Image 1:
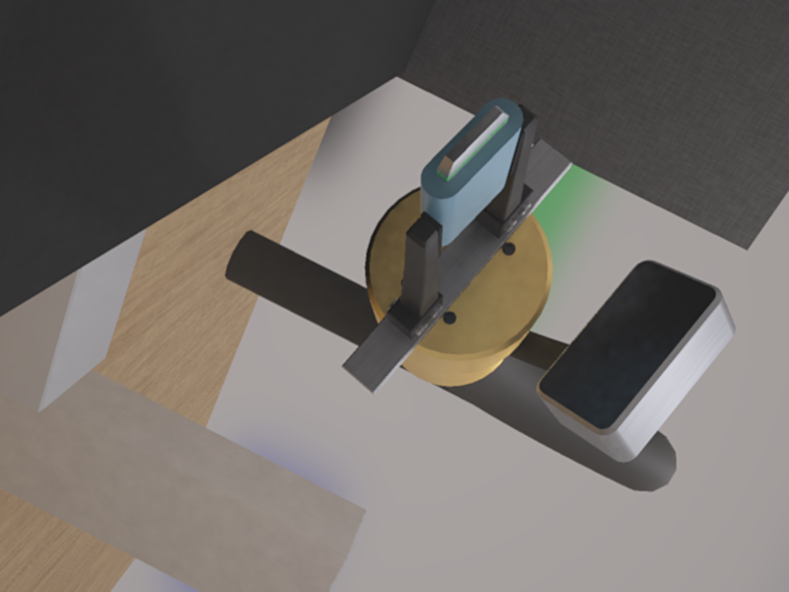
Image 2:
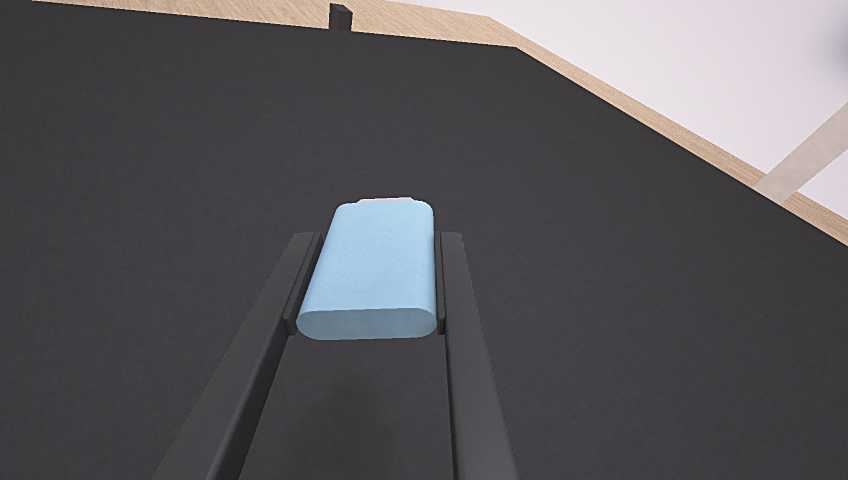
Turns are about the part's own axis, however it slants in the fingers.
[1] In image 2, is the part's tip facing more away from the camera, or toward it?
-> away
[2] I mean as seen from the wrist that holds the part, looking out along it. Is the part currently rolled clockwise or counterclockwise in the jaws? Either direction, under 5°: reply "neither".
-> neither
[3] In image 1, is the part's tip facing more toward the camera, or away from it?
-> toward
